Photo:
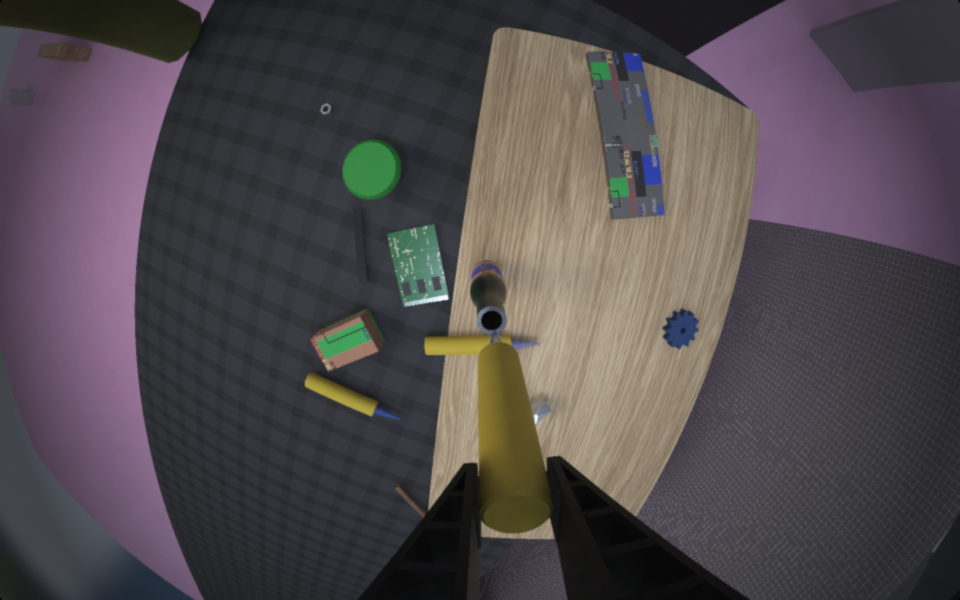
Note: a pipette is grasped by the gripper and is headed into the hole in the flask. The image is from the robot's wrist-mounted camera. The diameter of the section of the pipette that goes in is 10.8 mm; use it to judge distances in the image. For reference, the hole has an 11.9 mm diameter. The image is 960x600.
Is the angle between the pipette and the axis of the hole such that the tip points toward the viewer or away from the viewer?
toward
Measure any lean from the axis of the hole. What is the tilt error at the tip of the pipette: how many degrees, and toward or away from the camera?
2° toward the camera
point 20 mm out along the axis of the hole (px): (493, 333)
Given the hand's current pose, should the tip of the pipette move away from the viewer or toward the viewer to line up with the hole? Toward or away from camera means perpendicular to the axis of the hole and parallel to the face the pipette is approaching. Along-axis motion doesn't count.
away
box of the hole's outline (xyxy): [480, 310, 502, 330]
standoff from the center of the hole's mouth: 24 mm
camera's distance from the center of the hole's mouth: 19.3 cm
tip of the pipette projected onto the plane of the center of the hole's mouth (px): (492, 317)
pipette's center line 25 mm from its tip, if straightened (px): (497, 355)
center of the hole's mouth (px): (491, 320)
